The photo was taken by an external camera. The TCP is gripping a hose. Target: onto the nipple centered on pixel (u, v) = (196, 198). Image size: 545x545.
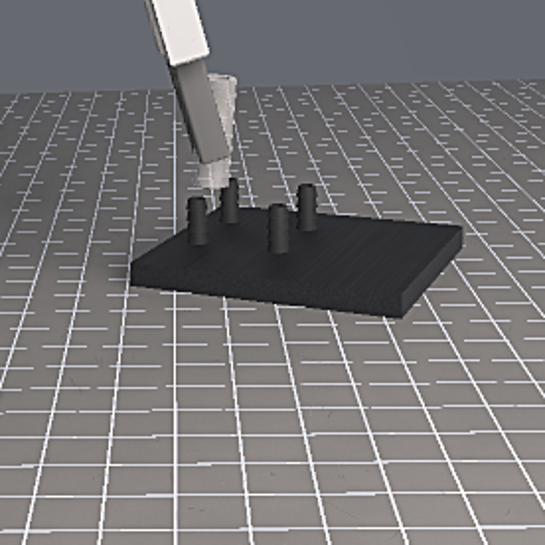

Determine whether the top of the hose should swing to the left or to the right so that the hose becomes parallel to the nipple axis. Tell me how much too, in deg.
5° left

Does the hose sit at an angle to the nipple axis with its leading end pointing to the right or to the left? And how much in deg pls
5° left

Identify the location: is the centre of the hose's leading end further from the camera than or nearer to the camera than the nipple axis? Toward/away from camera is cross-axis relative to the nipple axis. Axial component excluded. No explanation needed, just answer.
nearer
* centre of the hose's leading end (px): [210, 184]
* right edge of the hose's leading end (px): [228, 185]
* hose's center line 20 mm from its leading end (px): [213, 137]
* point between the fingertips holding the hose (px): [212, 155]
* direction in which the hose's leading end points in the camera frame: [-0.05, 0.97, 0.25]
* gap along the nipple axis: 19.7 mm
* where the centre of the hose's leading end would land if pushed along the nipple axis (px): [211, 229]
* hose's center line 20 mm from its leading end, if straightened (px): [209, 137]
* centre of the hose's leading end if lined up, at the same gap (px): [195, 156]
